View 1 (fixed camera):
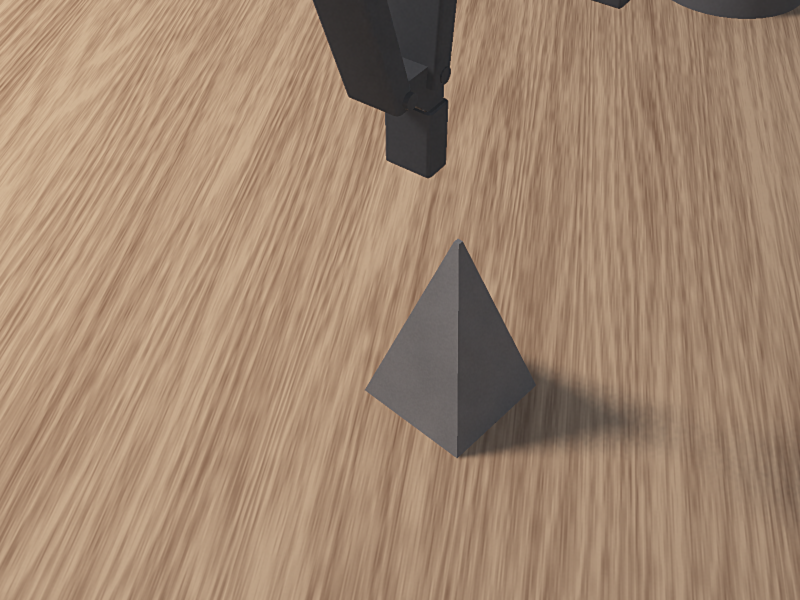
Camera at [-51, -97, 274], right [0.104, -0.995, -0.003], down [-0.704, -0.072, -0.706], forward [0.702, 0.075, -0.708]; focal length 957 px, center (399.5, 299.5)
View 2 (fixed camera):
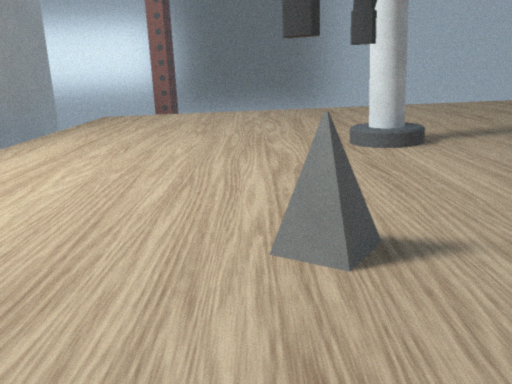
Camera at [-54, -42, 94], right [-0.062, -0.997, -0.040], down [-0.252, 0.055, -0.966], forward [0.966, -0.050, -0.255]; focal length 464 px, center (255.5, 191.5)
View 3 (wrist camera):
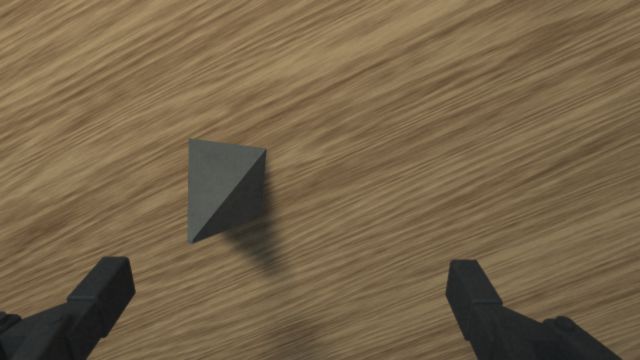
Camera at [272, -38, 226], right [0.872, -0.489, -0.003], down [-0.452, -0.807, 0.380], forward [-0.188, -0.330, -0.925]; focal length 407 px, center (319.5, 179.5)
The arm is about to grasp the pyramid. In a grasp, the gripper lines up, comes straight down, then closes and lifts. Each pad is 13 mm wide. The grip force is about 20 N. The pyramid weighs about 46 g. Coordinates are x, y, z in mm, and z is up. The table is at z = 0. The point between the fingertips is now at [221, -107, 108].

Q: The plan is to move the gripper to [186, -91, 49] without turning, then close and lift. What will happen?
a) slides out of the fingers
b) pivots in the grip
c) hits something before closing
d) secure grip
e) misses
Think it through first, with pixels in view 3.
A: Open fingertips: [107, 207] and [332, 209]
Their height above the table: 49 mm
Way in: clear.
The fingers overlap it by 24 mm from their tips.
Width at the pads: 16 mm
Once gripped, the pads press on it about 20° from head-on.
Weight: about 46 g
Center of mass: [218, 191], 3 mm horizontally from the middle of where it's gripped
The pads can hold that.
Answer: d
